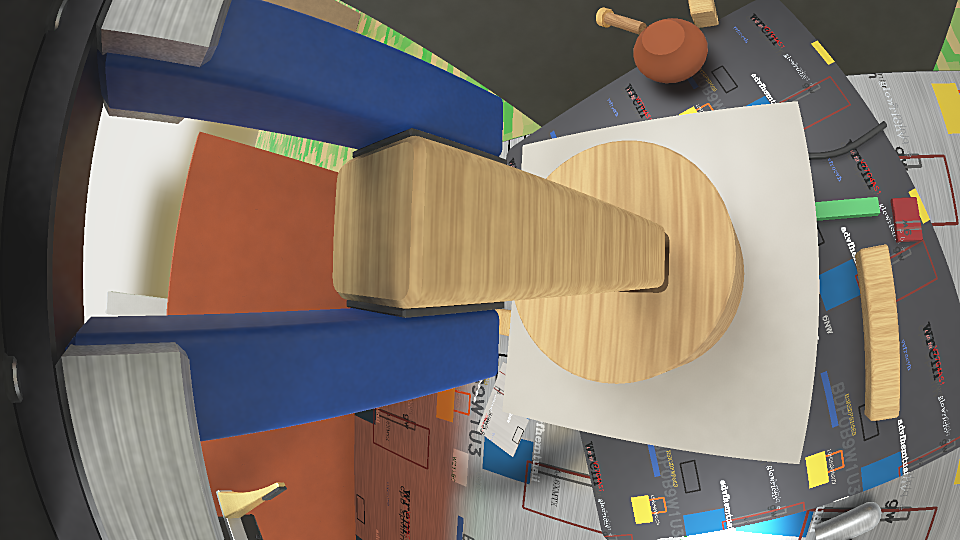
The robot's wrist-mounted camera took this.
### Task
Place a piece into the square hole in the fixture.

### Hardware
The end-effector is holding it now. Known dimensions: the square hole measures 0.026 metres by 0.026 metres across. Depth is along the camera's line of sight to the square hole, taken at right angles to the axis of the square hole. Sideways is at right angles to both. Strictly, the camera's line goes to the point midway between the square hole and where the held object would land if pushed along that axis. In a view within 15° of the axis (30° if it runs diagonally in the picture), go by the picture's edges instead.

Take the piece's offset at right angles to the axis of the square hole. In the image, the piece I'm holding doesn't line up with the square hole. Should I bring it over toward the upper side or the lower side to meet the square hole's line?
lower
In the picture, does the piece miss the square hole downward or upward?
It misses upward in the picture.
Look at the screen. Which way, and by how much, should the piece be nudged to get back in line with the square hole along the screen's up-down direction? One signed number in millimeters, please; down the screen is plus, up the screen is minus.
+1.5 mm
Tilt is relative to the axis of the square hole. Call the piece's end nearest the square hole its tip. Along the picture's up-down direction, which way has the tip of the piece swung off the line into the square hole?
Upward
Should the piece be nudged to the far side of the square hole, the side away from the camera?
Yes
